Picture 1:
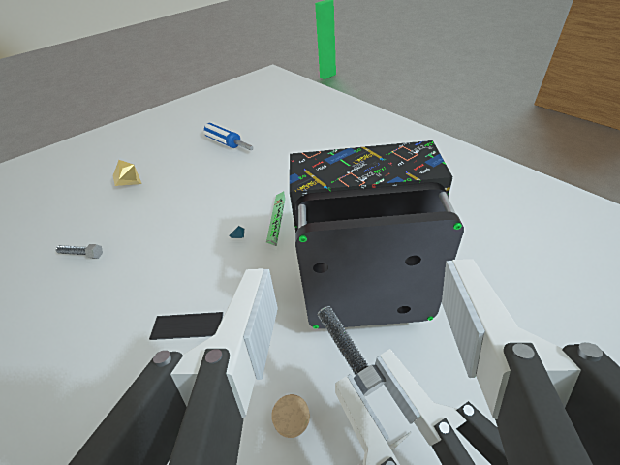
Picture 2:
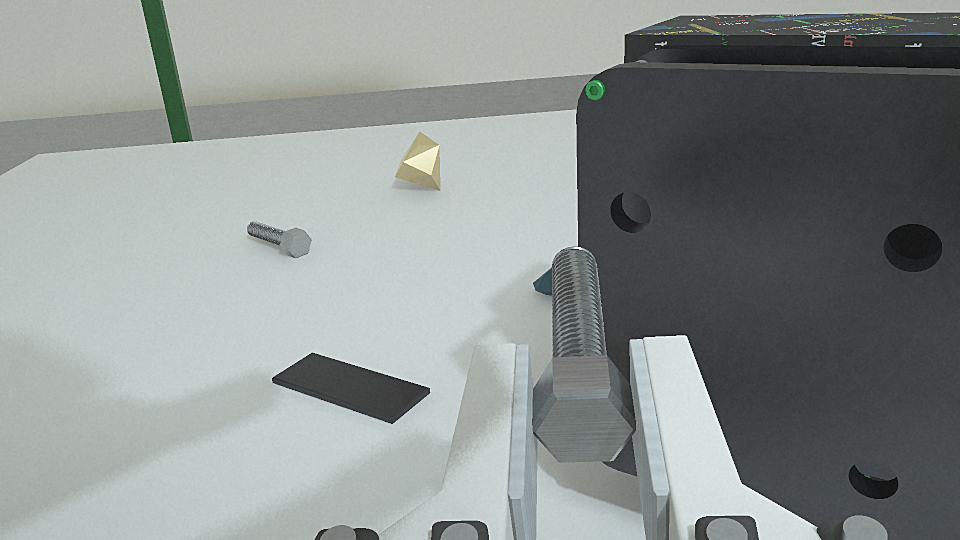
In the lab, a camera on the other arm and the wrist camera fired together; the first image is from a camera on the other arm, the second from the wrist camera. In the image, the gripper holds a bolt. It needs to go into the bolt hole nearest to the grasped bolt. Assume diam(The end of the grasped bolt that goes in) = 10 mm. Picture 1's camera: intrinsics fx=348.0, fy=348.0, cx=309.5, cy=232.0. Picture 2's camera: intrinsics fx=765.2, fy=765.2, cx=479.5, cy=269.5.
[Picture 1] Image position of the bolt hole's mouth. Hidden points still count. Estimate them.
(320, 268)
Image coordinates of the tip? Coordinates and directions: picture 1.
(323, 310)
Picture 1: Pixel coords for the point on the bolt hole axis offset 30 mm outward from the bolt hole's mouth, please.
(323, 305)
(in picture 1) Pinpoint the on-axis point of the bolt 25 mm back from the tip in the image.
(345, 345)
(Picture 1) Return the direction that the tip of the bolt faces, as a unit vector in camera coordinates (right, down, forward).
[-0.49, -0.68, 0.55]
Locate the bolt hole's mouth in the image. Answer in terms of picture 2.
(630, 212)
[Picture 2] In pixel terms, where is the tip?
(574, 264)
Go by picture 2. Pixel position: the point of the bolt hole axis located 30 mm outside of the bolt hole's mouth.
(579, 254)
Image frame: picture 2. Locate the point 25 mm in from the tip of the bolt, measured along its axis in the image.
(578, 331)
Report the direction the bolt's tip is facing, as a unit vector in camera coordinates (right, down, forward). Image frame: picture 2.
[0.07, -0.52, 0.85]
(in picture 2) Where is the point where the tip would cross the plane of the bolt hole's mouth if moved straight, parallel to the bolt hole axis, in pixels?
(630, 217)
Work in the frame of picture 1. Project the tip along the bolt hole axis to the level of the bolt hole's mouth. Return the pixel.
(321, 269)
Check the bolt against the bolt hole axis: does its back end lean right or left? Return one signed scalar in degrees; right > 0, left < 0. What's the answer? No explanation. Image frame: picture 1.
27
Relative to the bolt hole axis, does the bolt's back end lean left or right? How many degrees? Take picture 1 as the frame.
27° right
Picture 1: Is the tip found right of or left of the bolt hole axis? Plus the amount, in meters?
0.0001 m right
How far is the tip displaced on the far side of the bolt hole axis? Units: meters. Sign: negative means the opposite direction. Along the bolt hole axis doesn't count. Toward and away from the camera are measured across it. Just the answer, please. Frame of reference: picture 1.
0.0014
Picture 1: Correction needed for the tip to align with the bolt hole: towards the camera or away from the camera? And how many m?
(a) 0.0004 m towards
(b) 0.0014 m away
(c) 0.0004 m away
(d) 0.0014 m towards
d
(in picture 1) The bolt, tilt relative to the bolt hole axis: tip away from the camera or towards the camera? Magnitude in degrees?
8° towards
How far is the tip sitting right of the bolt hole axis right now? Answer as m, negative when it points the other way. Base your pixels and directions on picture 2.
0.0002
